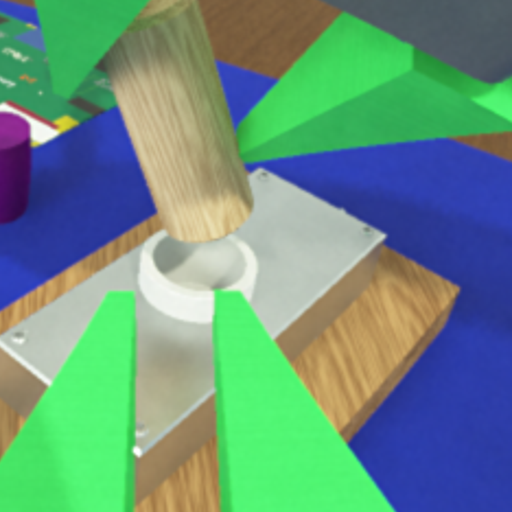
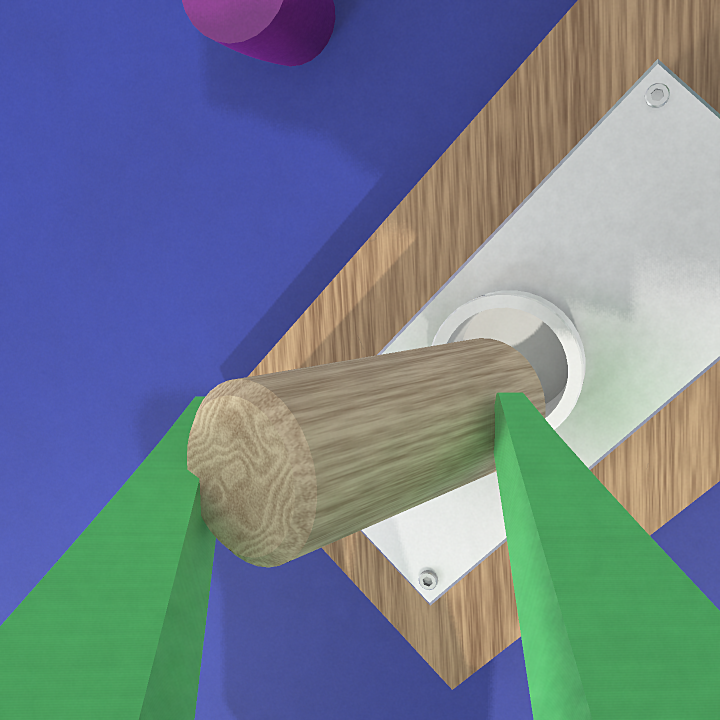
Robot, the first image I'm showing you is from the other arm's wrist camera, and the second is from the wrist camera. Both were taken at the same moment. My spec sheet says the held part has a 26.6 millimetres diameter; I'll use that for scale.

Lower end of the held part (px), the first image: (209, 216)
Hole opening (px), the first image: (199, 259)
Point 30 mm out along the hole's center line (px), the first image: (212, 176)
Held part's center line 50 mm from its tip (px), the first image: (159, 62)
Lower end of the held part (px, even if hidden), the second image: (490, 401)
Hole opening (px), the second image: (503, 370)
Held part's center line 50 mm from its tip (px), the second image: (323, 451)
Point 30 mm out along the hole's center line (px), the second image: (479, 396)
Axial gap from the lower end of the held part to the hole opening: 19 mm
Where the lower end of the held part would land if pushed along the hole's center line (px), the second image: (504, 384)
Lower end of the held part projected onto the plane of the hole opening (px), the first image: (201, 266)
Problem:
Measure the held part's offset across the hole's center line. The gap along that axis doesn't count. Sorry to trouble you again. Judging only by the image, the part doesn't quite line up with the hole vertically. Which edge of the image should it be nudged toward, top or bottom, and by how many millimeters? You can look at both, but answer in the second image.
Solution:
Top, 3 mm
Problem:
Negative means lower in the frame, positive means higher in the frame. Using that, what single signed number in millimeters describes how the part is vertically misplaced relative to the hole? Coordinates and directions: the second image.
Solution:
-3 mm
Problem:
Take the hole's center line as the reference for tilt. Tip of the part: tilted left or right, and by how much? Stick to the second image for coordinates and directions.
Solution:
Right by 21°
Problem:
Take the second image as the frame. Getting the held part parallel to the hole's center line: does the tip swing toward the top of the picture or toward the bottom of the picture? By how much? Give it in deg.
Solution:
Up, 1°
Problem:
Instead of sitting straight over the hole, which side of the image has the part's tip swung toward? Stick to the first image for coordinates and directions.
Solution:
Right
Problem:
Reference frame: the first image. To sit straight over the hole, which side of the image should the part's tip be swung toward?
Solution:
Left
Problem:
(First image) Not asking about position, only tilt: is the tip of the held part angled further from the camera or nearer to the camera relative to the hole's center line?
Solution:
Further
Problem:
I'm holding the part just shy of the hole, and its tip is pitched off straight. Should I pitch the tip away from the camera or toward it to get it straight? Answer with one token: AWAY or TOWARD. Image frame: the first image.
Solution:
TOWARD
